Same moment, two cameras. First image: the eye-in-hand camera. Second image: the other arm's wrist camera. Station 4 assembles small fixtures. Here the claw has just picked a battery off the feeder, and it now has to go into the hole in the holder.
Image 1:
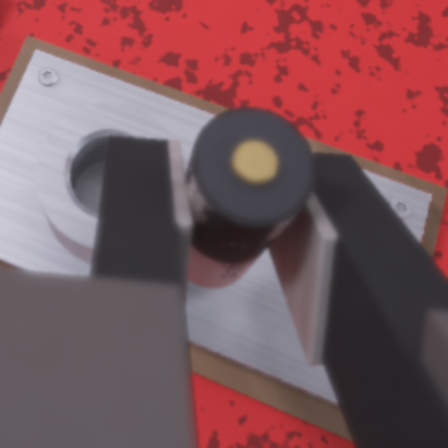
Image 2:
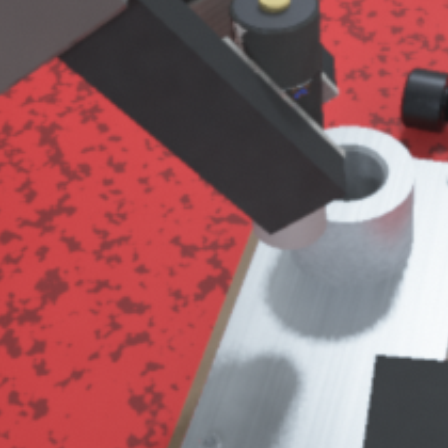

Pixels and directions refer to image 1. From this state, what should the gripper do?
Shift the battery 16.9 mm left and 13.8 mm up in the image. Then slide it straight in.
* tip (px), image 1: (210, 244)
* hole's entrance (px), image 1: (109, 173)
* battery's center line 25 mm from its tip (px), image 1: (227, 212)
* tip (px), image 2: (289, 223)
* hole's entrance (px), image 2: (347, 172)
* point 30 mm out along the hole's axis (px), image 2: (342, 57)
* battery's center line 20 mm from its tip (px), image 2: (284, 145)
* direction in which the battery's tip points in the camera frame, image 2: [0.03, 0.71, 0.70]
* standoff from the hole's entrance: 5.5 mm
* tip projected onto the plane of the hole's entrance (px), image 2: (291, 242)
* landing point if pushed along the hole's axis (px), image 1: (206, 250)
